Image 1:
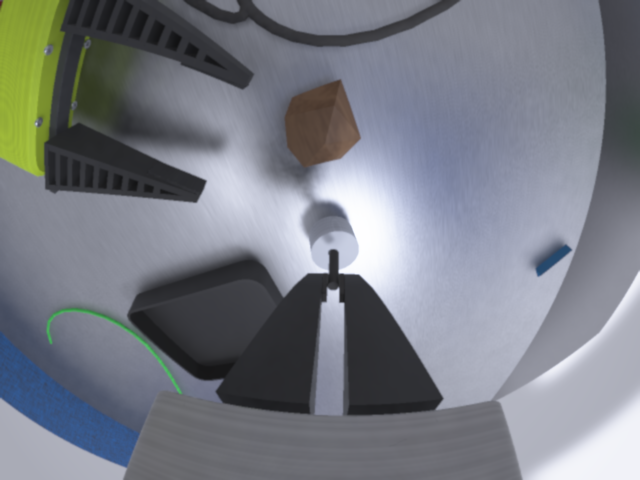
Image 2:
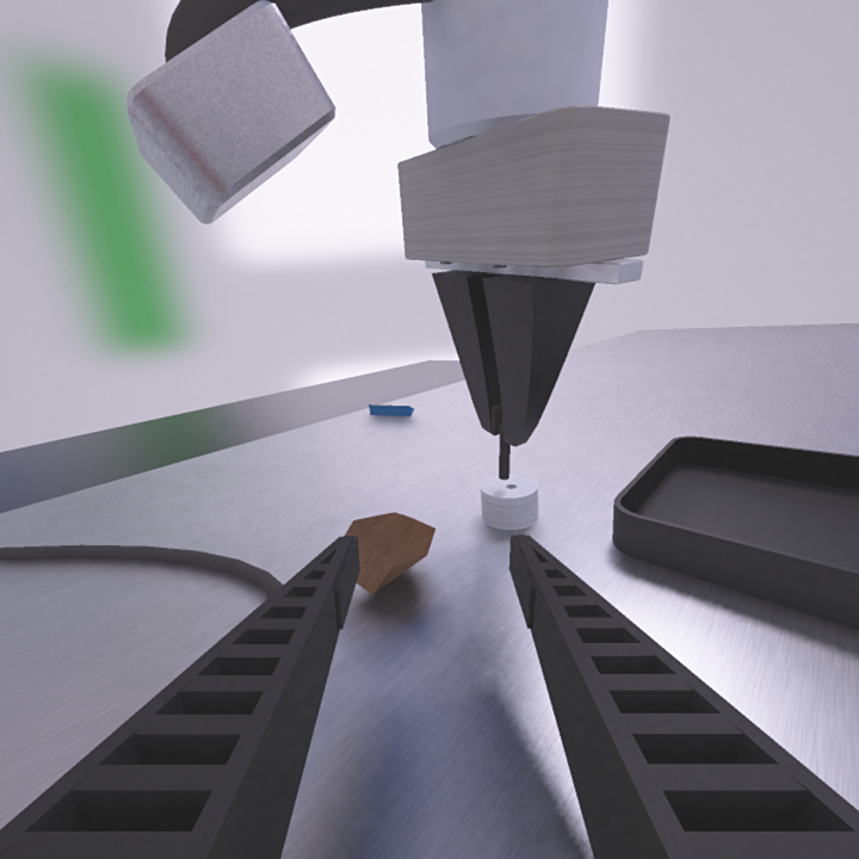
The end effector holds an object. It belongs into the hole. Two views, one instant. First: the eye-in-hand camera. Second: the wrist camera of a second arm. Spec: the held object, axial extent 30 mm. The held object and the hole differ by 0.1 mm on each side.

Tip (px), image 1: (334, 253)
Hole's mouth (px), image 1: (332, 252)
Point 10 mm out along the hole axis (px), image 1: (335, 262)
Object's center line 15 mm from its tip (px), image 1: (333, 268)
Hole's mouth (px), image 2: (511, 486)
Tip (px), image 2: (504, 477)
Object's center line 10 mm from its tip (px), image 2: (504, 460)
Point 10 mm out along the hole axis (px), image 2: (510, 468)
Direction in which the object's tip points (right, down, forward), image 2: [0.06, 0.89, 0.45]
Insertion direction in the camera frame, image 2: [0.09, 0.96, 0.28]
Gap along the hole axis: 7 mm
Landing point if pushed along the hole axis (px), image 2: (504, 489)
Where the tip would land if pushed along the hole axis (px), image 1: (332, 246)
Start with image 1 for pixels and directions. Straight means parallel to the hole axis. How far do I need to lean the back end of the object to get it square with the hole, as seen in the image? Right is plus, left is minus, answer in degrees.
8.5°
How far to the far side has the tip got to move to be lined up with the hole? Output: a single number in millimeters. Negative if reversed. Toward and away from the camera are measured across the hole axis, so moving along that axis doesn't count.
5
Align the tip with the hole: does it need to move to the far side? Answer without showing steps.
Yes
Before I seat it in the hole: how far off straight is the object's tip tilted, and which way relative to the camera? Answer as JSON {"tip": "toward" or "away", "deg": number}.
{"tip": "away", "deg": 5.8}
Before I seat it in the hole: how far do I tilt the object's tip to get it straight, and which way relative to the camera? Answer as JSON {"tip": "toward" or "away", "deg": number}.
{"tip": "toward", "deg": 5.8}
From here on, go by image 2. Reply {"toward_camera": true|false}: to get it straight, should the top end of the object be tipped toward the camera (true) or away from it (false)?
{"toward_camera": false}
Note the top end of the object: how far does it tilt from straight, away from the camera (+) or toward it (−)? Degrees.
-9.8°
